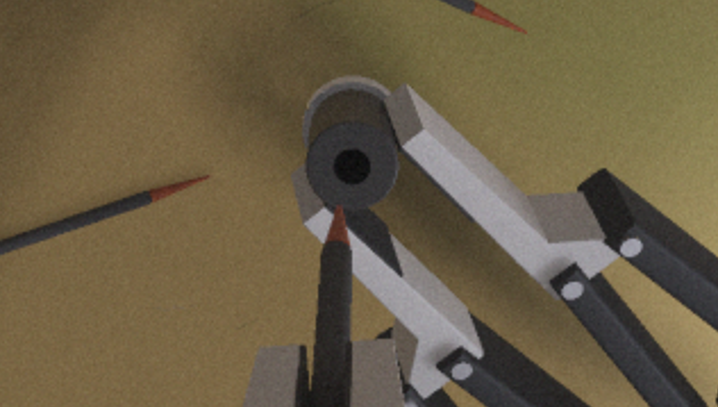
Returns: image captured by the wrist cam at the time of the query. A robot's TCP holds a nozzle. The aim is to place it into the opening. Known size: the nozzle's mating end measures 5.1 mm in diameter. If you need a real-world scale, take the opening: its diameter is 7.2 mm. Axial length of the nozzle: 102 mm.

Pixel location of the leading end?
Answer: (339, 207)
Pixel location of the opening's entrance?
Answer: (351, 166)
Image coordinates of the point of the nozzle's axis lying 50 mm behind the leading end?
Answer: (333, 315)
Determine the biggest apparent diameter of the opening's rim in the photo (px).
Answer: 38 px
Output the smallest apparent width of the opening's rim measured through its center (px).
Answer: 36 px
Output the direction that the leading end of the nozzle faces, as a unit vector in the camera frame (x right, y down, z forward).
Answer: [0.01, -0.37, 0.93]
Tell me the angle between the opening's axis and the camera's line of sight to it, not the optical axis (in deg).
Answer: 17°
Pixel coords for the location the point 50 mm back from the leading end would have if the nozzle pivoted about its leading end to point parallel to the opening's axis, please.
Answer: (333, 315)
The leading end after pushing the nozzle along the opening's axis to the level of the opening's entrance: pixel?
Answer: (340, 175)
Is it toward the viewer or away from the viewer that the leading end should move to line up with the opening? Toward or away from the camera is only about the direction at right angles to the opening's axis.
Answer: toward
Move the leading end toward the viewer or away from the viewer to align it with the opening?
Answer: toward
